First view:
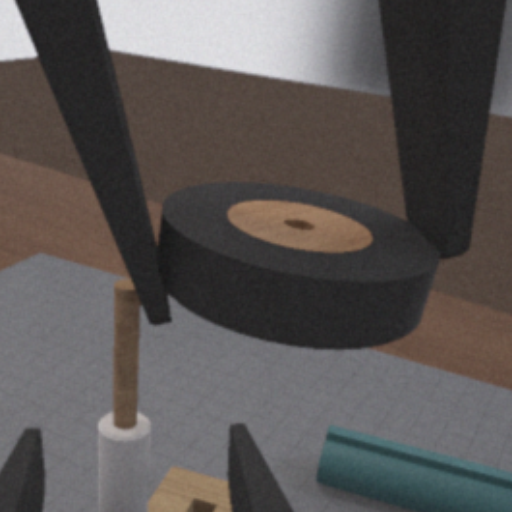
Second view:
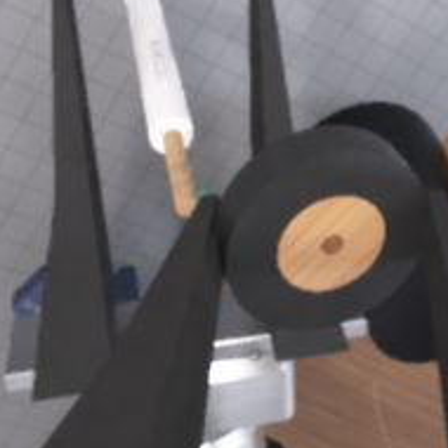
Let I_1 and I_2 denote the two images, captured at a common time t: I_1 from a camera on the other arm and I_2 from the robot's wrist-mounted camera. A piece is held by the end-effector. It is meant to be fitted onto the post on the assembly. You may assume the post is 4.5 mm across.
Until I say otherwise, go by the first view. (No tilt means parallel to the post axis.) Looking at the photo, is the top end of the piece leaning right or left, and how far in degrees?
Right, 4.7°

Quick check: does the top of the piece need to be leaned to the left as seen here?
Yes.

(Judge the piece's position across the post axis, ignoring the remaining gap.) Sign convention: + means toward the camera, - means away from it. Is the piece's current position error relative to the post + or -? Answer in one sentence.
The error is +.

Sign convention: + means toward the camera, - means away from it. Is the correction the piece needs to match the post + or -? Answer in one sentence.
The correction is -.

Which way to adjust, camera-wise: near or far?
Far.

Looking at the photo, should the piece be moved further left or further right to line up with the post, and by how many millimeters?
Further left, 25.8 mm
